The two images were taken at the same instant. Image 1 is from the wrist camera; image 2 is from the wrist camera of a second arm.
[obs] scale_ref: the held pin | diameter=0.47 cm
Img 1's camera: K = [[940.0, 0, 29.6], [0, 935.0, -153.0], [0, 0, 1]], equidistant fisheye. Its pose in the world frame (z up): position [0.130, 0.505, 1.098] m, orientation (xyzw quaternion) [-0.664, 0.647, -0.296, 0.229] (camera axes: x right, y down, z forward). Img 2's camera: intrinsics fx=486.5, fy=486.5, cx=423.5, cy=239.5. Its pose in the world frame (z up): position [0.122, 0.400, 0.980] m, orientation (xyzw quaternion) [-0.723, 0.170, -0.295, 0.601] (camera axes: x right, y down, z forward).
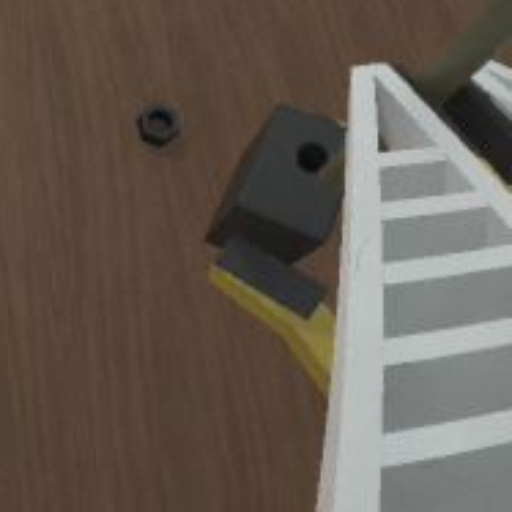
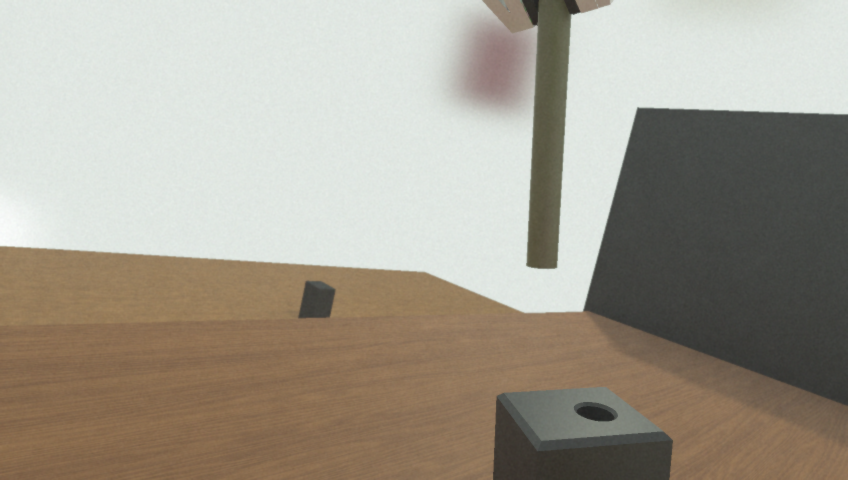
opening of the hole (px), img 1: [313, 157]
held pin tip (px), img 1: [331, 178]
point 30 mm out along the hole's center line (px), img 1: [364, 105]
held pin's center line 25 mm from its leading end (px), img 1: [384, 130]
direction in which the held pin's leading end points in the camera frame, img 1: [0.01, 0.56, 0.83]
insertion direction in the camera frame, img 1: [0.01, 0.56, 0.83]
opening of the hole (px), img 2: [595, 411]
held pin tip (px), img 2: [541, 266]
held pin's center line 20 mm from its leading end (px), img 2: [548, 132]
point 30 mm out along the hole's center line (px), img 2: [607, 228]
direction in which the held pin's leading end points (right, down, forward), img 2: [-0.02, 0.99, 0.12]
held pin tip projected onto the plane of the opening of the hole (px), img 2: [533, 416]
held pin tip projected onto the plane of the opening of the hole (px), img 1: [293, 210]
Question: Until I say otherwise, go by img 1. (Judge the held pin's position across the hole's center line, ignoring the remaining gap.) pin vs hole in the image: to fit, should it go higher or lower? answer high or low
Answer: high
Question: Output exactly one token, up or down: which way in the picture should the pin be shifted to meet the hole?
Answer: up
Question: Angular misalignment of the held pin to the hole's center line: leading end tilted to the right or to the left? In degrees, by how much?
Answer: 0 degrees
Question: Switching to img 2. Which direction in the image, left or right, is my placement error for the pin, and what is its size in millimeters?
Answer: Left, 9 mm
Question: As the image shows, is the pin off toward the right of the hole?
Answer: No
